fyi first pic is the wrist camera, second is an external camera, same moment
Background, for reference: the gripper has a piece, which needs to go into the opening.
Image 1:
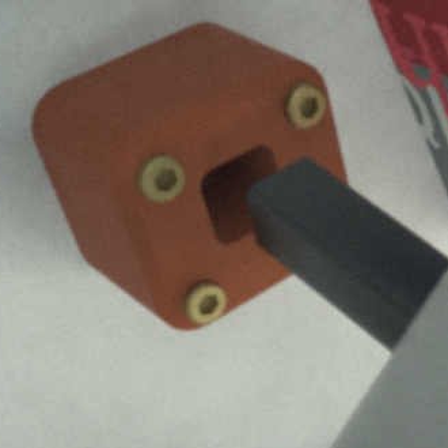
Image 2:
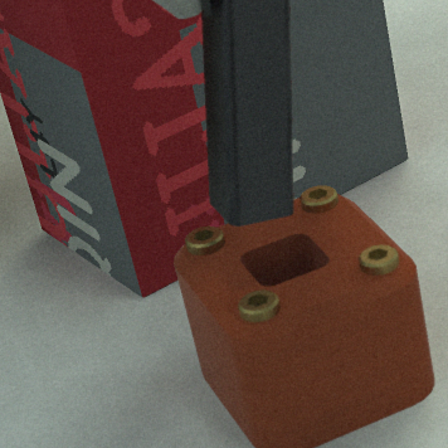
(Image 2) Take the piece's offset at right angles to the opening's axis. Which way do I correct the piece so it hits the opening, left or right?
right
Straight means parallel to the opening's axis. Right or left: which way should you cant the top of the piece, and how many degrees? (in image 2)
Left, 10 degrees
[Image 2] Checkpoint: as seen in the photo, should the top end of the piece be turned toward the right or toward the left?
left
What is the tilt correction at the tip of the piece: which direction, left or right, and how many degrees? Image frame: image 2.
Right, 10°
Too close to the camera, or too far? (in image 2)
Too close.
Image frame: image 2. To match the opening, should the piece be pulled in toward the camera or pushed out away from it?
Pushed out
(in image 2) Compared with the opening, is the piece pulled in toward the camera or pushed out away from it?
Pulled in
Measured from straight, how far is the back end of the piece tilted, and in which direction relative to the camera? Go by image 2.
3°, away from the camera
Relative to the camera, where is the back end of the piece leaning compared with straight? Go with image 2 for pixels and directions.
Away from the camera
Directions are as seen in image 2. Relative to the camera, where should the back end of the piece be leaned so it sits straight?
Toward the camera
